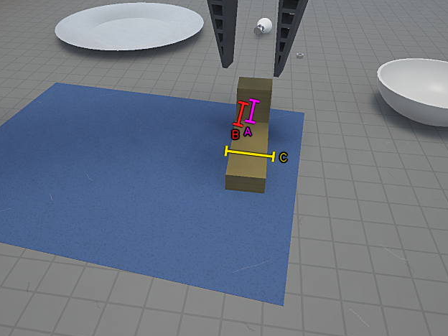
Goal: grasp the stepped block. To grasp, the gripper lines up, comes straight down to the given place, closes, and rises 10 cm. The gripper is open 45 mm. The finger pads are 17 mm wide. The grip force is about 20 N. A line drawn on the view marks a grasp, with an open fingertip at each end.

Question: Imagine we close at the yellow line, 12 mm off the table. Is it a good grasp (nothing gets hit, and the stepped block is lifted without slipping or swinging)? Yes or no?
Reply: Yes
